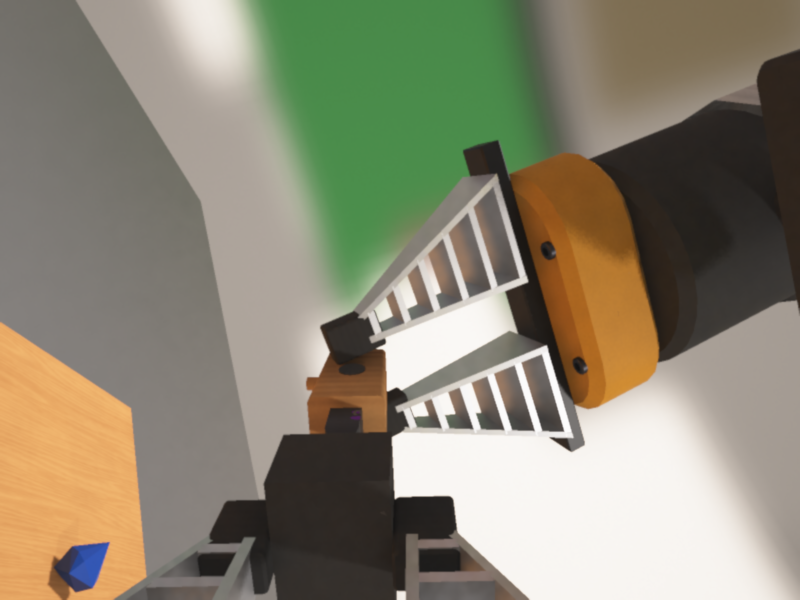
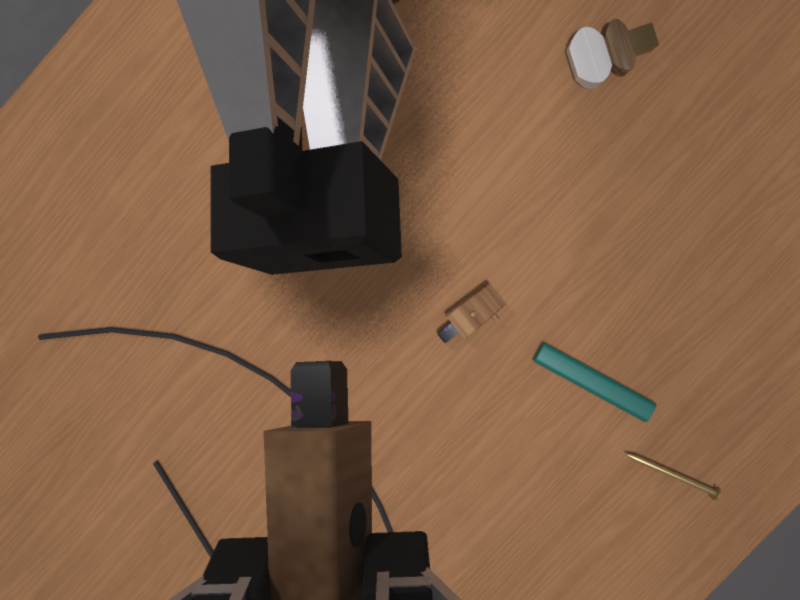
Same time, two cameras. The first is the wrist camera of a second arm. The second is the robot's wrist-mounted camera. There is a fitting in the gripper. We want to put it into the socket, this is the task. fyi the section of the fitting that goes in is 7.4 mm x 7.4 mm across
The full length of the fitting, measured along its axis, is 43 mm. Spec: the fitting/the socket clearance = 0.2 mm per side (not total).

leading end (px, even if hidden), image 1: (341, 446)
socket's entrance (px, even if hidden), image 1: (351, 473)
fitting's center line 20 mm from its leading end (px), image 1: (350, 404)
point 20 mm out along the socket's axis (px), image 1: (359, 420)
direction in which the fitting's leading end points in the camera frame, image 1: [-0.01, 0.28, -0.96]
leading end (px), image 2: (319, 361)
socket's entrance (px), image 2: (332, 256)
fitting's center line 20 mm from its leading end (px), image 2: (321, 480)
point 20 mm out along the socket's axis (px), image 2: (335, 376)
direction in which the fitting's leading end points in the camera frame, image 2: [-0.04, -0.99, 0.12]
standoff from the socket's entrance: 17.4 mm
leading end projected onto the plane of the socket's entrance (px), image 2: (316, 263)
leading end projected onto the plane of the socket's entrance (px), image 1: (331, 495)
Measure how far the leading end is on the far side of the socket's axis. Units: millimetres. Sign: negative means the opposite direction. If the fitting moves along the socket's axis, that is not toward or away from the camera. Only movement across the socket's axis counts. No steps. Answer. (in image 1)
+5.4
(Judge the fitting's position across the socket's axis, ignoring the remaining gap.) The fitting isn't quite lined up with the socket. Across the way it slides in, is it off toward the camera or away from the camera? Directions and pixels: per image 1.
away
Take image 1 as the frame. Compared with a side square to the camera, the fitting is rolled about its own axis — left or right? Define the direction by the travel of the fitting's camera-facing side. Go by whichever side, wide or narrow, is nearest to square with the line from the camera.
left
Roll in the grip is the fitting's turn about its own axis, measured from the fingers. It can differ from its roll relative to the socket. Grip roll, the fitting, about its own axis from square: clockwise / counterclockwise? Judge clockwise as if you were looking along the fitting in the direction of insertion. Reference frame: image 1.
counterclockwise
